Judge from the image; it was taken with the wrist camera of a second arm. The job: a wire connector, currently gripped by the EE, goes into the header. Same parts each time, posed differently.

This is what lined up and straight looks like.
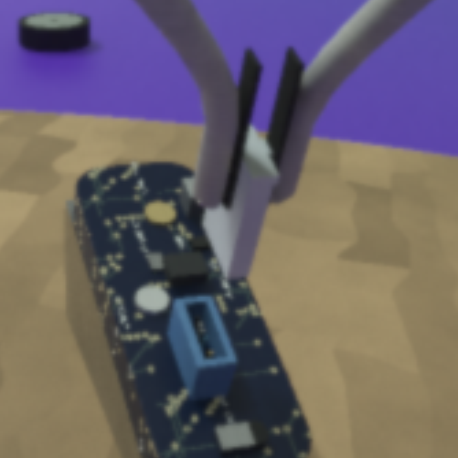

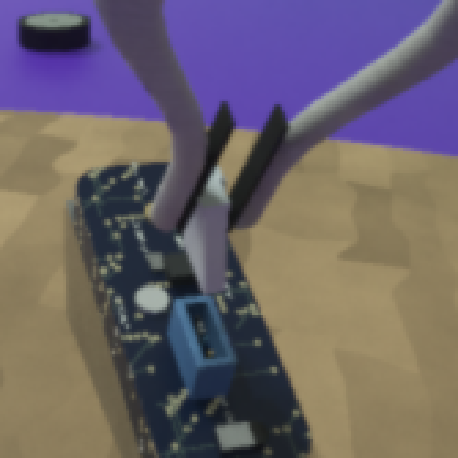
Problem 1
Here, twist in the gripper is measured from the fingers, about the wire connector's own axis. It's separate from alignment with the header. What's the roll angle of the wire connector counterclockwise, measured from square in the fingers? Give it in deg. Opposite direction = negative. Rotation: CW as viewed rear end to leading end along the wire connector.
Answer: -0.5
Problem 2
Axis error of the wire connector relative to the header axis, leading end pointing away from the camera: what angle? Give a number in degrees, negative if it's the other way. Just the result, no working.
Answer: 5.1
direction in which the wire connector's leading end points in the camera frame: [0.13, 0.57, 0.81]

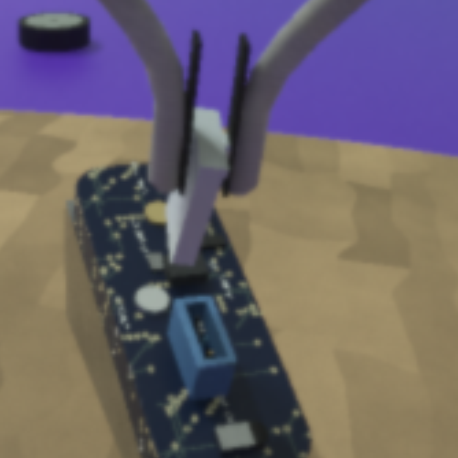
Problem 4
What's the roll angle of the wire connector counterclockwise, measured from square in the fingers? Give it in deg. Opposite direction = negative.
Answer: -0.2
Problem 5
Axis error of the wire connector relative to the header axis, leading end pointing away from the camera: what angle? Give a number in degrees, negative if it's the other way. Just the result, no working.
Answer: 0.3
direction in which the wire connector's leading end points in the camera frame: [-0.11, 0.58, 0.81]

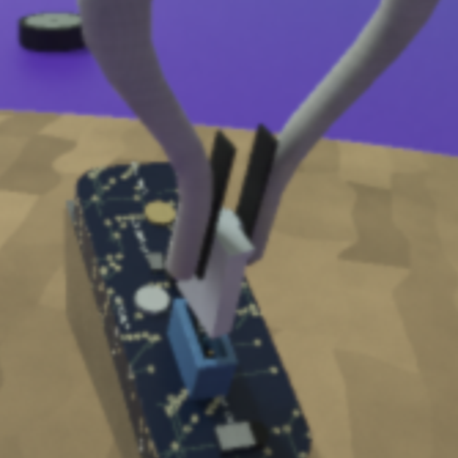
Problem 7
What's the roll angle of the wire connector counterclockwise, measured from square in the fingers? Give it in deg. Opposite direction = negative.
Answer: 0.2
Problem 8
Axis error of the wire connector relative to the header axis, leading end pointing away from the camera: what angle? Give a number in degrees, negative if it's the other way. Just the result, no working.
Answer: 3.6
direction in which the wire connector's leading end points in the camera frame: [0.01, 0.57, 0.82]

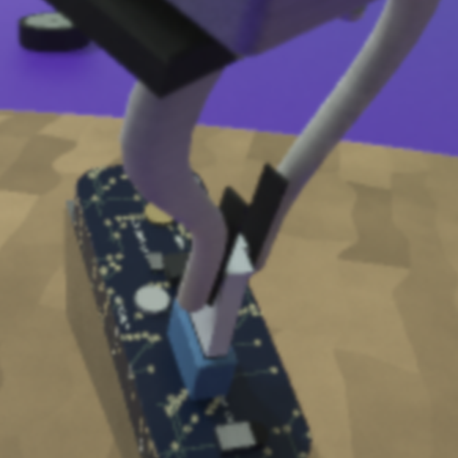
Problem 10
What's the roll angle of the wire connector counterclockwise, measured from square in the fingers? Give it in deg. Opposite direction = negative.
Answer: -27.1
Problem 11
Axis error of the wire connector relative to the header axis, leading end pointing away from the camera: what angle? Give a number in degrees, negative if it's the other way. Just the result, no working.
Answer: 0.1
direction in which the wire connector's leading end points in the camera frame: [-0.03, 0.61, 0.79]

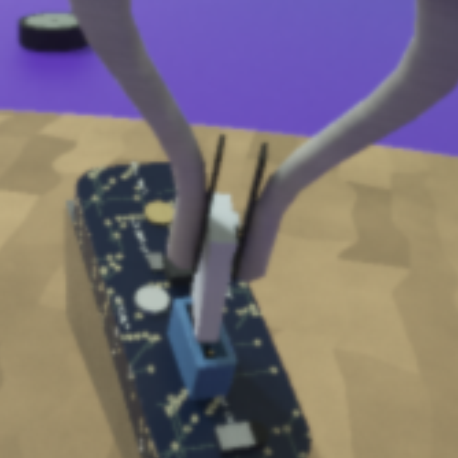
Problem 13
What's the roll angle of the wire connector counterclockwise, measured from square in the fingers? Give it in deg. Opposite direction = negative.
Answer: 8.9
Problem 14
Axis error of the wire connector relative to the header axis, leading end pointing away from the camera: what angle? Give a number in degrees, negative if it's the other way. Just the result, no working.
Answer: -7.4
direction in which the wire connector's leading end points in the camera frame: [-0.01, 0.71, 0.70]

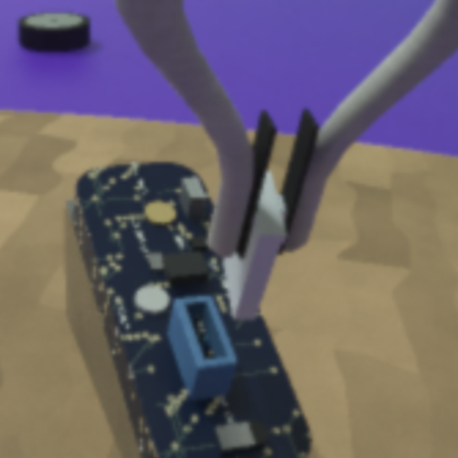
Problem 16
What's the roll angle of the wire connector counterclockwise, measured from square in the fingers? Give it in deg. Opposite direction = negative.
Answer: -9.5
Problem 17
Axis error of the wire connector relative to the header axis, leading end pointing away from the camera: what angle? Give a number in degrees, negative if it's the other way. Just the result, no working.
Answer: 2.9
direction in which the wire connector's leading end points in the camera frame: [-0.04, 0.56, 0.83]

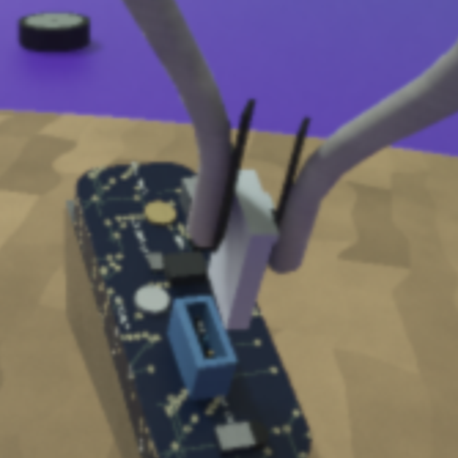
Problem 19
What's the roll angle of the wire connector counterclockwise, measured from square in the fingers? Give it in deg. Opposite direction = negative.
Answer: 30.9
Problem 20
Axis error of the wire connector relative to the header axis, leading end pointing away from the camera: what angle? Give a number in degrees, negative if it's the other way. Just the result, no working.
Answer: 0.0
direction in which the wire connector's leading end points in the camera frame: [-0.03, 0.61, 0.79]
